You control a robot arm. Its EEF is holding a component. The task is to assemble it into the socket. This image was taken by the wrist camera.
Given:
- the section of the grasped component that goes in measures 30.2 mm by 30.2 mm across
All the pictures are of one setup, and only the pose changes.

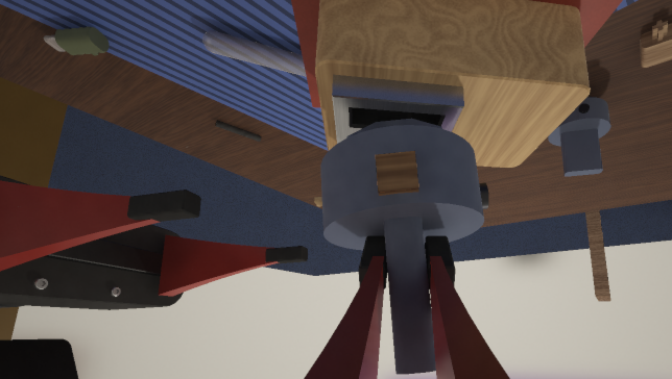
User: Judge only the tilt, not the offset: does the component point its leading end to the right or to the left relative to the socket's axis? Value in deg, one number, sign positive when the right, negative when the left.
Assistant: -5.3

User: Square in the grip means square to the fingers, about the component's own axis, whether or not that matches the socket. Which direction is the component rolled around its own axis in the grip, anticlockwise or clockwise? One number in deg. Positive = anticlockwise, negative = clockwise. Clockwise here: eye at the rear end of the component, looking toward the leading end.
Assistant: 1.9
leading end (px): (394, 129)
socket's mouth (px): (393, 137)
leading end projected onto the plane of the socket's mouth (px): (394, 125)

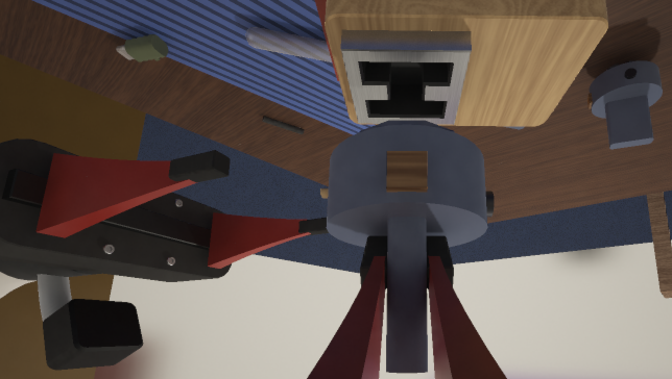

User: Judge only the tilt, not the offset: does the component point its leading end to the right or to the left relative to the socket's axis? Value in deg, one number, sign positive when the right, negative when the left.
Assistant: -0.8

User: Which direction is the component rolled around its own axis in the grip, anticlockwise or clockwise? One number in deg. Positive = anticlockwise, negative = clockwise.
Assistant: 0.0
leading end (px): (406, 130)
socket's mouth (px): (406, 93)
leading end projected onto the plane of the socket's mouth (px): (407, 83)

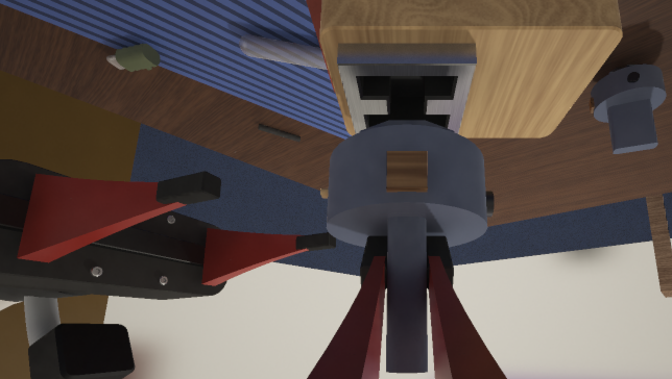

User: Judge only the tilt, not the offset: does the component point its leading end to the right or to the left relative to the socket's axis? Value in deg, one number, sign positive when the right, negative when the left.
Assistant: 0.0

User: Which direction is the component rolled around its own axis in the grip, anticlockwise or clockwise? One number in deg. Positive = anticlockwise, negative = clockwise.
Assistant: 0.0
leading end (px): (406, 130)
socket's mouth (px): (406, 107)
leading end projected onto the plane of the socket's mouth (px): (406, 107)
